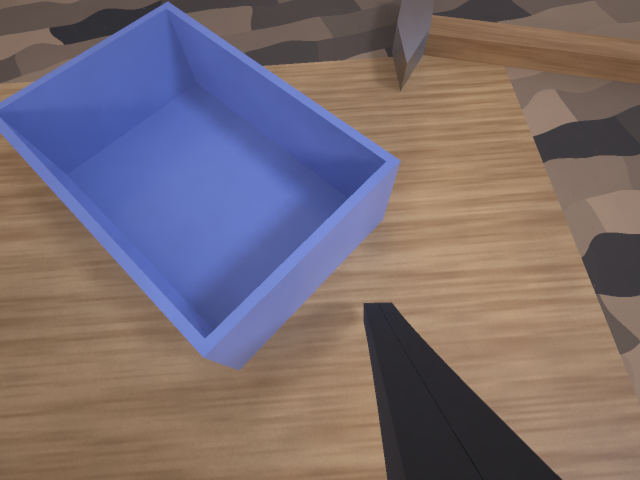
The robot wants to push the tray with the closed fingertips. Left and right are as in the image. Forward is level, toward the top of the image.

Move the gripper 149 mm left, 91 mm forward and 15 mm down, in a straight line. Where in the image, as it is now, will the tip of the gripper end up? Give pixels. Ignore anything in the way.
(100, 158)

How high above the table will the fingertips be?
2 mm

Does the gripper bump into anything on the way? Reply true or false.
true
